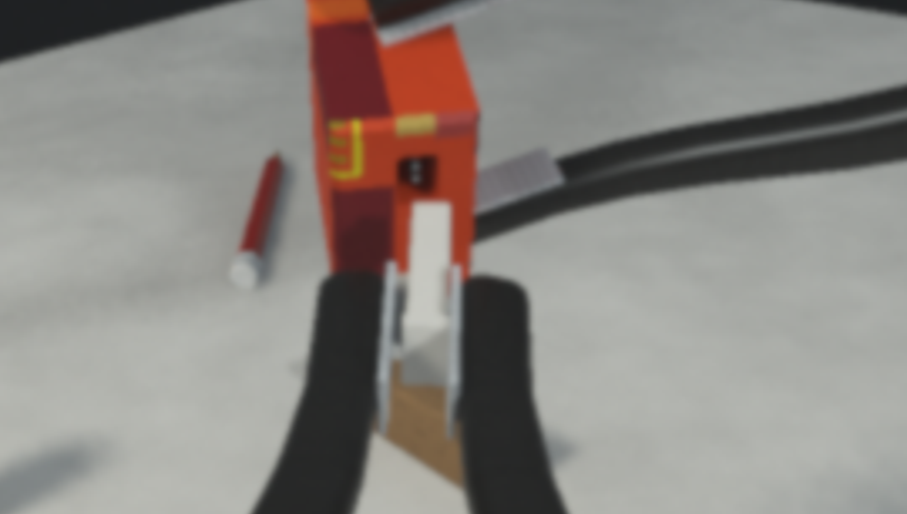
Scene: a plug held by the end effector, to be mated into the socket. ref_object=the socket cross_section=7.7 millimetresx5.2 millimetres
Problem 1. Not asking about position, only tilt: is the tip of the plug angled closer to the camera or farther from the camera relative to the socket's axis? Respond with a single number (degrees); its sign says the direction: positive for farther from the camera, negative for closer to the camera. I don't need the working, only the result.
6
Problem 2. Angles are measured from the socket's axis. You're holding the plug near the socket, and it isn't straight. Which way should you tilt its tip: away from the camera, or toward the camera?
toward
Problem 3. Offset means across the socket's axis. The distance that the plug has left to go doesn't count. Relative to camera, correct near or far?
Near
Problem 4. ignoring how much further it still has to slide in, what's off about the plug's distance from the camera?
it's too far
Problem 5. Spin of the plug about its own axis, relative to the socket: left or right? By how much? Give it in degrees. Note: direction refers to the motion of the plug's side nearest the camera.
right, 1°
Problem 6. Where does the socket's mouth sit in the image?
(417, 180)
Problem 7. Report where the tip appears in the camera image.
(431, 225)
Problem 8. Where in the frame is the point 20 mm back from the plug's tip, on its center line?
(426, 333)
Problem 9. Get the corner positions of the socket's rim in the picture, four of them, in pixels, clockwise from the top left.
(396, 157), (438, 153), (437, 202), (396, 206)
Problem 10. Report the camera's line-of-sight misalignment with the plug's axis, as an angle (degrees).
36°
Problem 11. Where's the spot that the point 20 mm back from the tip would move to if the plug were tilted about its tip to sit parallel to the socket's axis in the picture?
(459, 340)
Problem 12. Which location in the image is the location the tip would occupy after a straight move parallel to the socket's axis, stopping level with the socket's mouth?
(422, 189)
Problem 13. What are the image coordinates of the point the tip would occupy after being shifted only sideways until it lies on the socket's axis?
(426, 216)
